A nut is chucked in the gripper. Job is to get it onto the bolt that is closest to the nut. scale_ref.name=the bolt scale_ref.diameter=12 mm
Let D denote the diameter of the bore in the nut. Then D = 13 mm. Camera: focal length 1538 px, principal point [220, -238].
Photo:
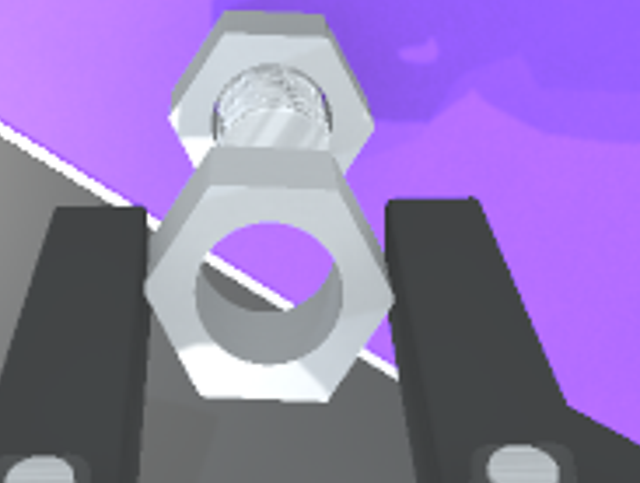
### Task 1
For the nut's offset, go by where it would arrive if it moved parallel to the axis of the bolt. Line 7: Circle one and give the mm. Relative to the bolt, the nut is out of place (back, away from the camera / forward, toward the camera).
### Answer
Back, away from the camera, 4.6 mm

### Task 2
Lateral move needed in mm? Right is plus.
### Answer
1.4 mm

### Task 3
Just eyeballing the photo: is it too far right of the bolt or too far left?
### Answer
It's too far left.

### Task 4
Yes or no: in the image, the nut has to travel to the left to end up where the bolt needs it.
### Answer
No
